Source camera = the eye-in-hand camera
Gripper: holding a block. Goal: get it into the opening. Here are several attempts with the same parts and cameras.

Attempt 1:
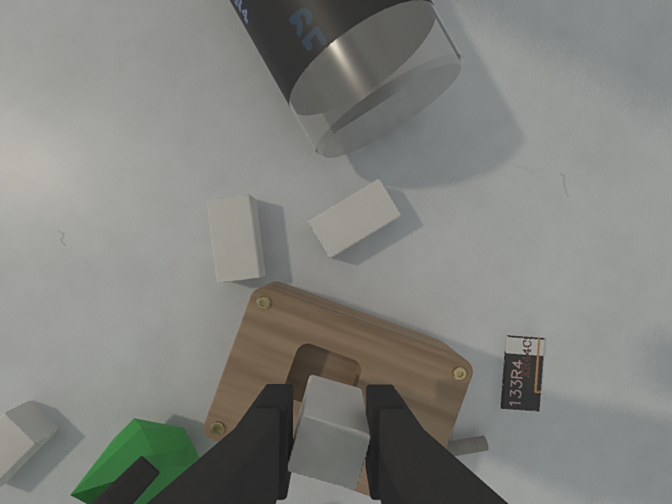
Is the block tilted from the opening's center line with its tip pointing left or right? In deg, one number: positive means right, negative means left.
0
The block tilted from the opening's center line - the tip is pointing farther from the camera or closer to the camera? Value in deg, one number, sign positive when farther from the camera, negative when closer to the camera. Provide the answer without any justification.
0
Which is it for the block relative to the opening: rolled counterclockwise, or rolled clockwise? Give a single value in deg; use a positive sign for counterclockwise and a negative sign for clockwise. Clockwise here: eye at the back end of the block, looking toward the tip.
4
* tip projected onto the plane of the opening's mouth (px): (330, 390)

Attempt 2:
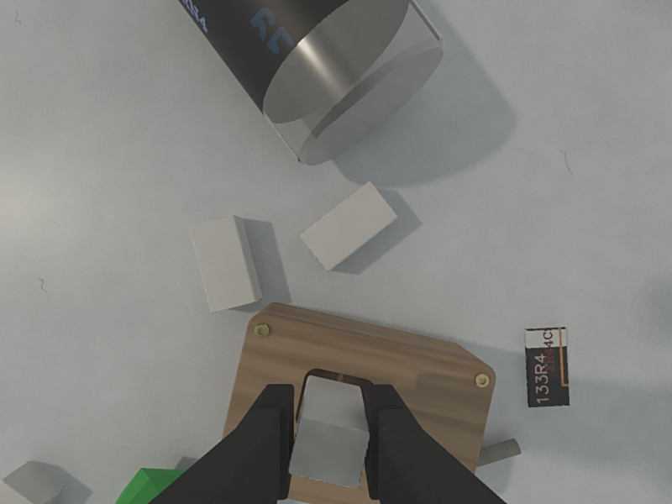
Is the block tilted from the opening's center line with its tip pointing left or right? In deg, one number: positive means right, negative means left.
0
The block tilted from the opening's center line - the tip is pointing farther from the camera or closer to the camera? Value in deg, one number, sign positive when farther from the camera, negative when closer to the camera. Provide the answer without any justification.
0
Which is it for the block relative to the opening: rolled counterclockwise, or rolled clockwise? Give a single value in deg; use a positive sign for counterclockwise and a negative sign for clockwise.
0
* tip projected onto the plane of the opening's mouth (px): (329, 401)

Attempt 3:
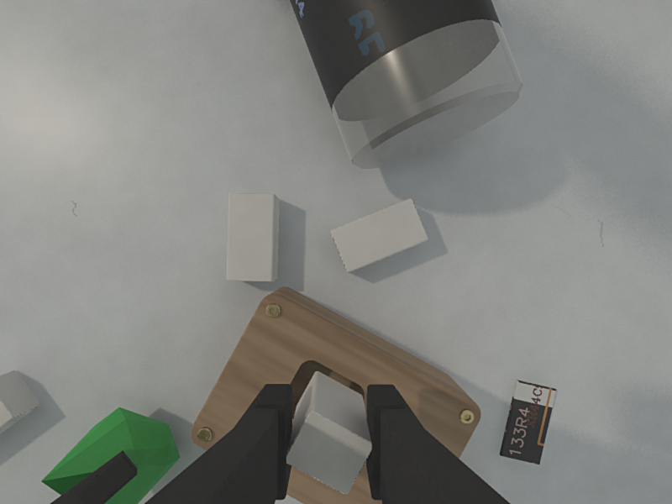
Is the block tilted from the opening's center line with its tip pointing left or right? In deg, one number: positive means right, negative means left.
0
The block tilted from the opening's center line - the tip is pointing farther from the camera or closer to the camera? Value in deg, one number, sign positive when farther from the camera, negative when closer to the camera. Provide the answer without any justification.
0
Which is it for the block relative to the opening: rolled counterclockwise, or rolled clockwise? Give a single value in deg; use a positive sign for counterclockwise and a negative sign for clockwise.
0
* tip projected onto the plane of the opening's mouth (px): (329, 398)

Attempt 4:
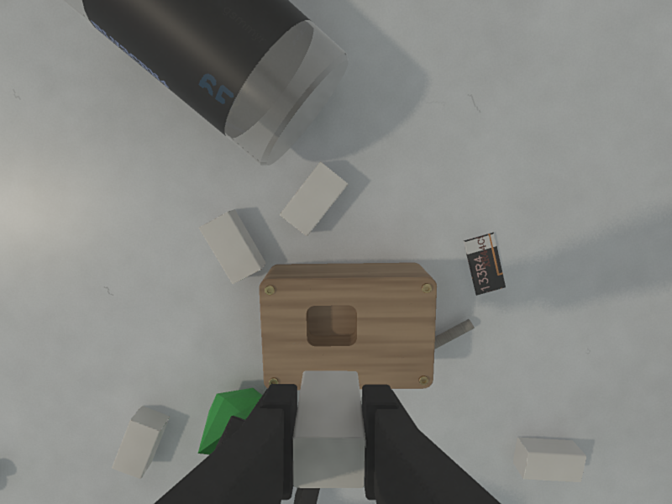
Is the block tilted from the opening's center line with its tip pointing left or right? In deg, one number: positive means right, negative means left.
0
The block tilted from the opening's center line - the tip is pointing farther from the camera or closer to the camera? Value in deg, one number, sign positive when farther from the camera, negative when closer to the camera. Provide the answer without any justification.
0
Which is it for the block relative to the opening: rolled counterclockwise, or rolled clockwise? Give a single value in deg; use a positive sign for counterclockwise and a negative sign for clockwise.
-1
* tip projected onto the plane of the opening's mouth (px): (331, 322)

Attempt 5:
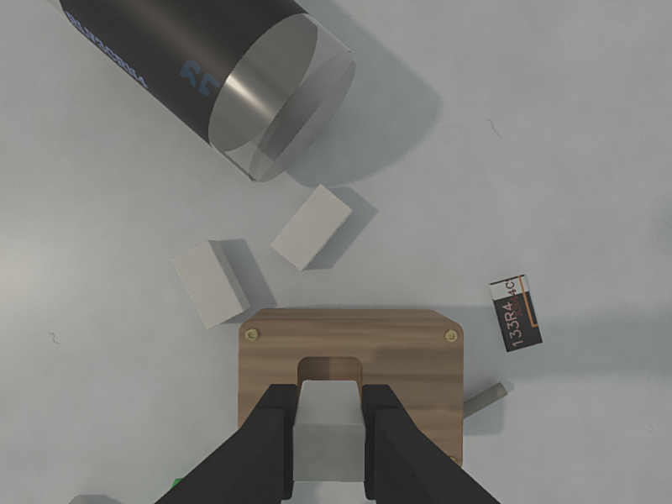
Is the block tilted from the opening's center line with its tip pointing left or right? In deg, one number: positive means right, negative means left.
0
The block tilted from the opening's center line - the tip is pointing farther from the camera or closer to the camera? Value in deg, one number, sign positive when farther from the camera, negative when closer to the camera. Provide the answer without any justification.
0
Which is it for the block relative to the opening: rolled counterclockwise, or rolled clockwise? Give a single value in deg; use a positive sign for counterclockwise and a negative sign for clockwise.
0
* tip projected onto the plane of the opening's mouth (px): (329, 384)

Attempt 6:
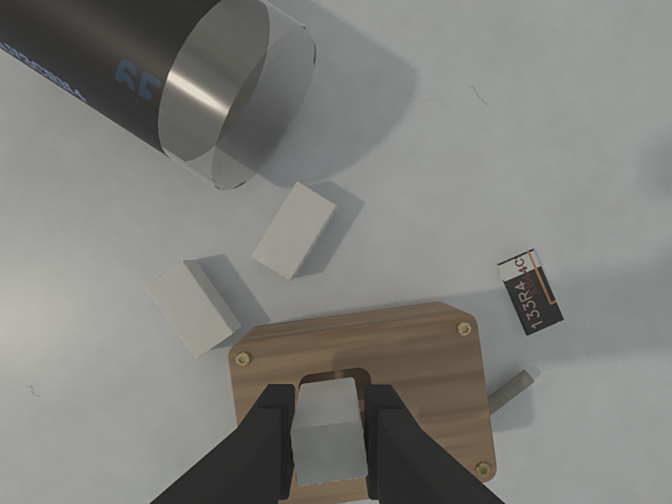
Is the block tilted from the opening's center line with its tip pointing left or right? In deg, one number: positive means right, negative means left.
0
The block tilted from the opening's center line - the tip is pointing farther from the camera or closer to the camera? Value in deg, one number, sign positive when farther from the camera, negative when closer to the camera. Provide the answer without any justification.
0
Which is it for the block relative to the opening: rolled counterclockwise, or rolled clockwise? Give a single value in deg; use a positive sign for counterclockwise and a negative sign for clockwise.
0
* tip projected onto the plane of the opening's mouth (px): (329, 399)
